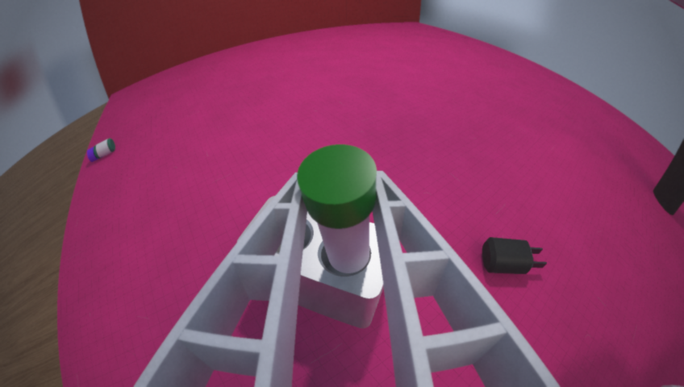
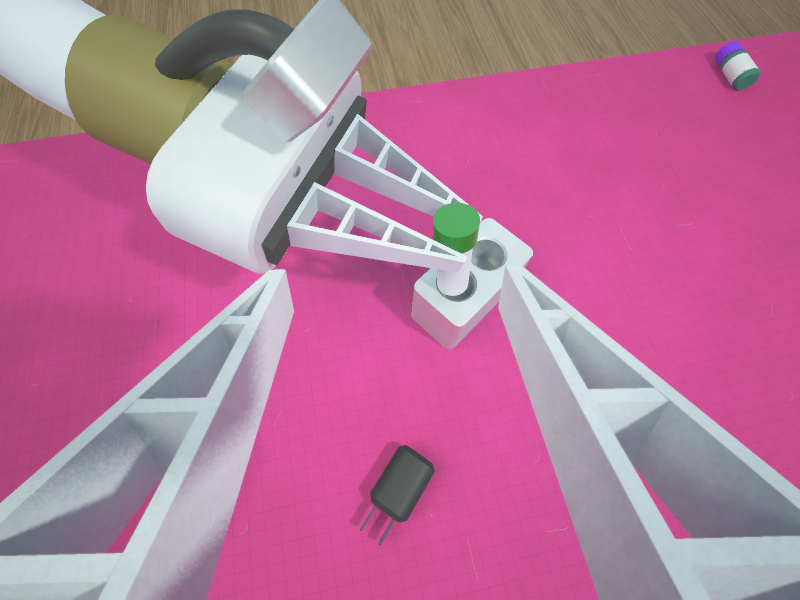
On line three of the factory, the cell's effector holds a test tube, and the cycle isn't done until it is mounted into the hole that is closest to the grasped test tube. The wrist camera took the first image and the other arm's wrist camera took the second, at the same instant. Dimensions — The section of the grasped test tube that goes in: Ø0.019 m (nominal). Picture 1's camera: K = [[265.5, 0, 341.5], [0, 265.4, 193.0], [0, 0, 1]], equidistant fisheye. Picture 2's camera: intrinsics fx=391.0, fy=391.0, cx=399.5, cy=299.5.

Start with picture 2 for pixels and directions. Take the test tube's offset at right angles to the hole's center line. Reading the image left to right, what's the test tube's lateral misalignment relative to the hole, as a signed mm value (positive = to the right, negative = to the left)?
-2.3 mm

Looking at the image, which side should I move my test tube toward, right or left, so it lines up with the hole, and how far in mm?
Right, 2.3 mm

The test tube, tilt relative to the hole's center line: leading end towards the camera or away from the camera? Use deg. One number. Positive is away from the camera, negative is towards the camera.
-5

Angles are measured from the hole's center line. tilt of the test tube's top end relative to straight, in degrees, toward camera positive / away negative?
-5°

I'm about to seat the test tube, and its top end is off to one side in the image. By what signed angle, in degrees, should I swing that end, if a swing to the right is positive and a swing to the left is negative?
7°

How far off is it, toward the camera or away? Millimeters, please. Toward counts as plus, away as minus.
+1.8 mm

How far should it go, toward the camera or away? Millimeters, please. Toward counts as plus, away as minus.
-1.8 mm
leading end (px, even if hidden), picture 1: (348, 254)
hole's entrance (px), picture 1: (344, 252)
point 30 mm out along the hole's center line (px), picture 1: (344, 210)
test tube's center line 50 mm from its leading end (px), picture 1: (338, 186)
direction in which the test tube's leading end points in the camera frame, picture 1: [0.08, 0.61, 0.79]
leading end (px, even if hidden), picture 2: (452, 283)
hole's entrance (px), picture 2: (456, 283)
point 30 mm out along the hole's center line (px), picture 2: (464, 258)
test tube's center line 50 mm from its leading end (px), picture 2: (455, 229)
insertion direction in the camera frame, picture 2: [-0.01, 0.40, 0.92]
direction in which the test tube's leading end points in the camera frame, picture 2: [0.08, 0.51, 0.86]
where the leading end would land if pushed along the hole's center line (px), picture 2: (452, 284)
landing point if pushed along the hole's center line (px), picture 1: (348, 256)
